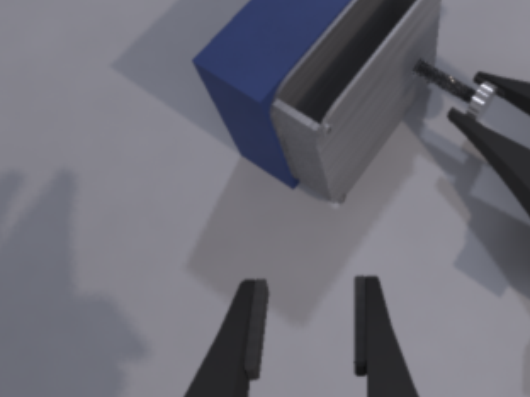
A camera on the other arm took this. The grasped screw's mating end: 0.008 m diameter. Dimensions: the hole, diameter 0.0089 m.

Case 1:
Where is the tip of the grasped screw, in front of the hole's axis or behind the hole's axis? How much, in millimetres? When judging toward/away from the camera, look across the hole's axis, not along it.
Can't tell exactly from this view: somewhere between 10.0 mm in front and 3.0 mm behind. I'd look again from closer, or from another side.
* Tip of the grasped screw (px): (418, 66)
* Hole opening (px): (418, 67)
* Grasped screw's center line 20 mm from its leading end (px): (454, 86)
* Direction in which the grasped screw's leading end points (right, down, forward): [-0.82, -0.49, 0.28]
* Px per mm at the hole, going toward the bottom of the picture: 2.1
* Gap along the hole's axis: 0.2 mm
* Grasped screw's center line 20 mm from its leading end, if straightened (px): (454, 86)
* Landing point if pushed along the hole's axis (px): (418, 66)
